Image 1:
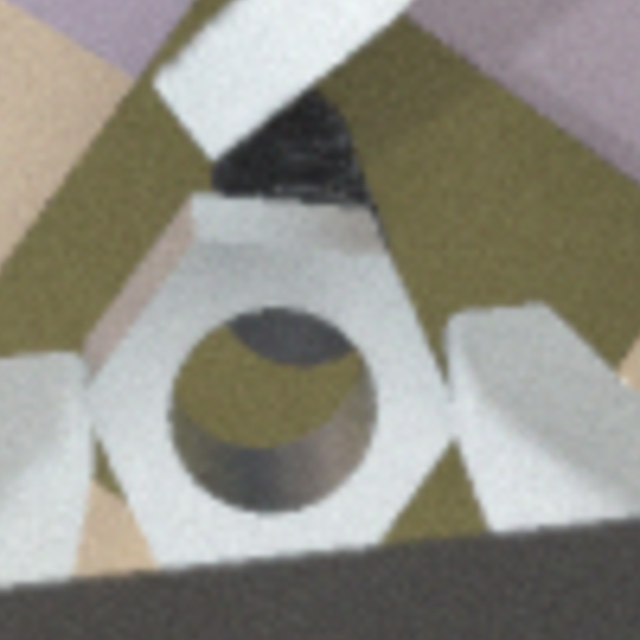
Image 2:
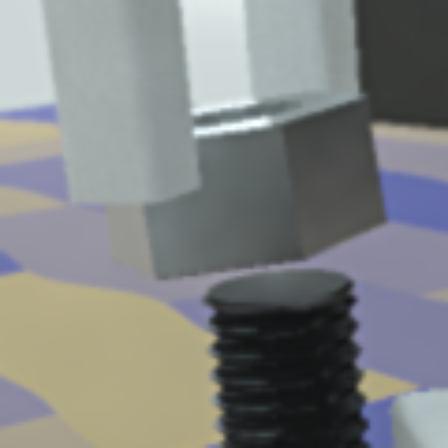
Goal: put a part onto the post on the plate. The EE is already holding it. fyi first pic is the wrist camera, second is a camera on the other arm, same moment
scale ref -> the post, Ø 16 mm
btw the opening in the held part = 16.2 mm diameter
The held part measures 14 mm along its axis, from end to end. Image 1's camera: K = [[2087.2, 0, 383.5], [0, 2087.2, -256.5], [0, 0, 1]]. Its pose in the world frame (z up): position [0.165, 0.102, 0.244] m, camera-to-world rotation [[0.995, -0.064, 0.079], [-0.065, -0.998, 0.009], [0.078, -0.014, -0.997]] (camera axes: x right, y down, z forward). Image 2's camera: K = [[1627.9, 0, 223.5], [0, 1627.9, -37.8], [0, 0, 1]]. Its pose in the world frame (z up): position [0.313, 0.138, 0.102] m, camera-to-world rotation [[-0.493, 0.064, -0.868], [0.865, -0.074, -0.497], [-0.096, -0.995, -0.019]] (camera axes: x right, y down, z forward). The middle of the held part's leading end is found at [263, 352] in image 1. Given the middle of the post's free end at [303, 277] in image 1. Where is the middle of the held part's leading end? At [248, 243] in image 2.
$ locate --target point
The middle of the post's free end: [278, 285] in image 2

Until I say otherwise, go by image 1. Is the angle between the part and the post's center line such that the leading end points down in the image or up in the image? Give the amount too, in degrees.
Up, 3°
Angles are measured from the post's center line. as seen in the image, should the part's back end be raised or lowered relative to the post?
it should be raised.
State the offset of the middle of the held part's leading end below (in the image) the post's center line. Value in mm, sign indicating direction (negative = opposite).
5.3
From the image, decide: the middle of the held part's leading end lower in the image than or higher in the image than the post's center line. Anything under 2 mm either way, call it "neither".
Lower
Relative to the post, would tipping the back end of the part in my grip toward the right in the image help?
No
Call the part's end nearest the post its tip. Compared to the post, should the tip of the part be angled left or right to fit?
Right.
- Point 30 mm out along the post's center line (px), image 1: [319, 379]
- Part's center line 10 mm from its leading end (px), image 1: [270, 394]
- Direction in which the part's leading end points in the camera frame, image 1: [-0.11, -0.05, 0.99]
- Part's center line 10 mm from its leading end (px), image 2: [233, 149]
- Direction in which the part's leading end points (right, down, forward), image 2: [0.16, 0.99, 0.01]
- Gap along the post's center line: 3.4 mm
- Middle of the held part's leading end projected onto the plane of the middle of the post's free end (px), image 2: [251, 275]
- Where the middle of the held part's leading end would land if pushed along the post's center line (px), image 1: [263, 341]
